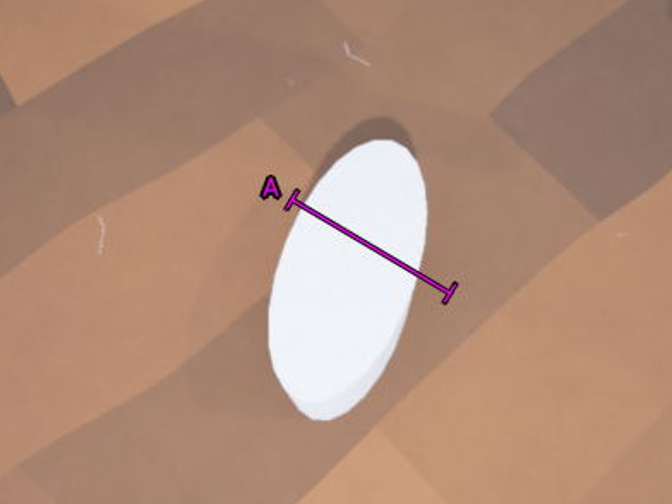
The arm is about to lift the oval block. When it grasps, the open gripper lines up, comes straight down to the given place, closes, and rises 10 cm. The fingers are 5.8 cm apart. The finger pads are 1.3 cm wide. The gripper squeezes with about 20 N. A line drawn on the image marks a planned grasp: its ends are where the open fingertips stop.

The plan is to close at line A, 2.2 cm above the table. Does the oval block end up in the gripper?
Yes
